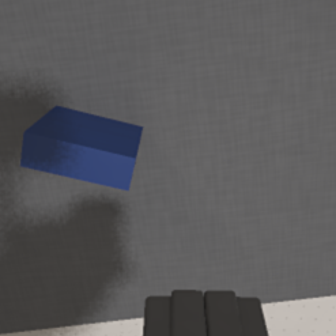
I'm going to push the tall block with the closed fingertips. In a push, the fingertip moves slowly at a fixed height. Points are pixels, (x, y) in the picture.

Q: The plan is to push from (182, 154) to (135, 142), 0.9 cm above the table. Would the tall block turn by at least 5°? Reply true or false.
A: false
